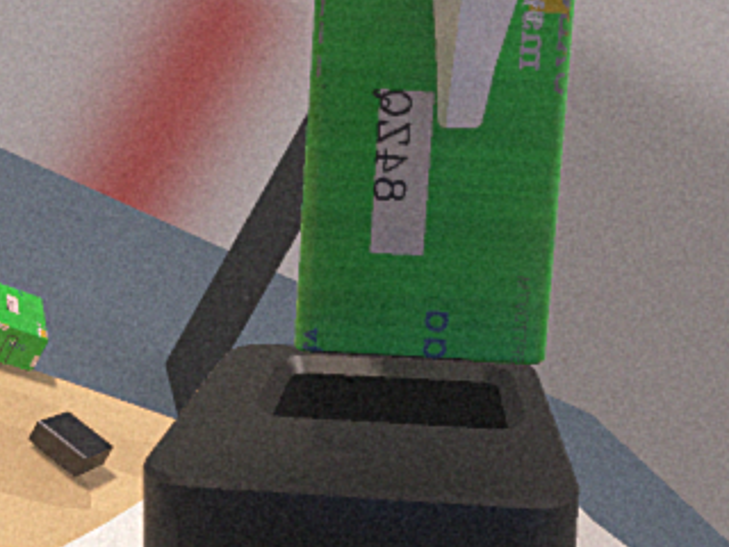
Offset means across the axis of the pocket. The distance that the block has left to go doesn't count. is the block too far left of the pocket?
no
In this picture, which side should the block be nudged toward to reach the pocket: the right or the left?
It should be nudged toward the left.
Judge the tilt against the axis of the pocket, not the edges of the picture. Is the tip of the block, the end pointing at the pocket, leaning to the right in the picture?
No
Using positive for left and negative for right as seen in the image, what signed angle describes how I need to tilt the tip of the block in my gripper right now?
-2°
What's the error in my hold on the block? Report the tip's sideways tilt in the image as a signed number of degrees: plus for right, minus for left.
-2°
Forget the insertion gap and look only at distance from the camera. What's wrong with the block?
Too close to the camera.
